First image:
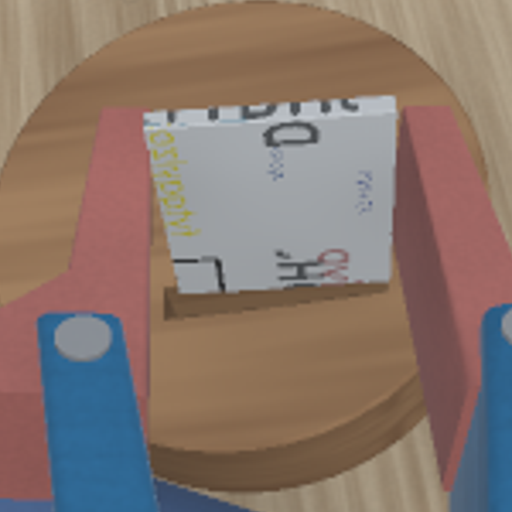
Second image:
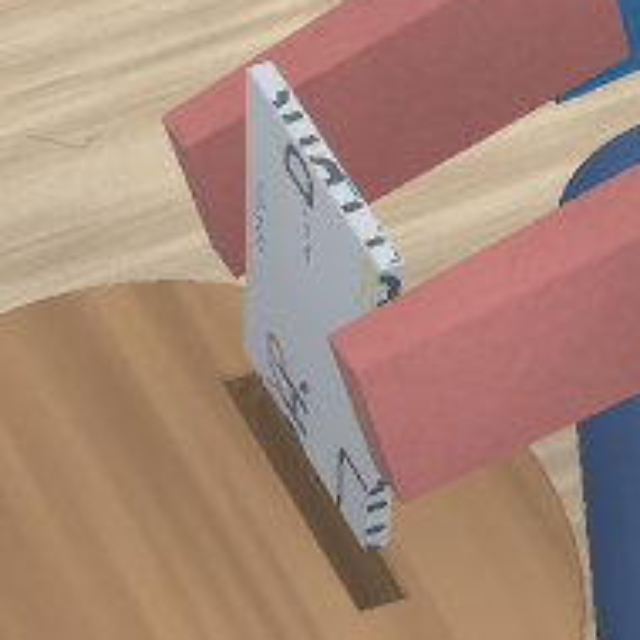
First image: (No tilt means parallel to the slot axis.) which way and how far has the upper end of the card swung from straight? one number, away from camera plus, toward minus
+5°
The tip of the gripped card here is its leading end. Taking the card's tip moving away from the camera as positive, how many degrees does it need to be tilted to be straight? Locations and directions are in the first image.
5°
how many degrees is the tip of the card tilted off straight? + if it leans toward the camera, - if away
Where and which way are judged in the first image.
+5°
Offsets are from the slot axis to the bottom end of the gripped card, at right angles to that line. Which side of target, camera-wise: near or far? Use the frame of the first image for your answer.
Near.
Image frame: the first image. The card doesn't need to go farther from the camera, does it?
Yes, it does.
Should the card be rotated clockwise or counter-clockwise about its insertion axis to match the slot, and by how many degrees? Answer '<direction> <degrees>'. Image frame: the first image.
counter-clockwise 2
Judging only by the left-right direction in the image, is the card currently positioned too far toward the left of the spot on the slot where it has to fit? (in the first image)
No
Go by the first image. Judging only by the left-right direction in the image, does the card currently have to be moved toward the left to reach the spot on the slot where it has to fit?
Yes
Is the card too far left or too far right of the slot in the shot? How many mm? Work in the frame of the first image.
Right, 1.5 mm
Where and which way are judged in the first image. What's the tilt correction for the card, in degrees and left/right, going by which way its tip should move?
6° right
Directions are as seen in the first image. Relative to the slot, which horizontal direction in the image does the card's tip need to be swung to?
Right
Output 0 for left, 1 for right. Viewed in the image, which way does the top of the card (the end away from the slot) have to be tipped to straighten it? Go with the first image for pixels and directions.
0
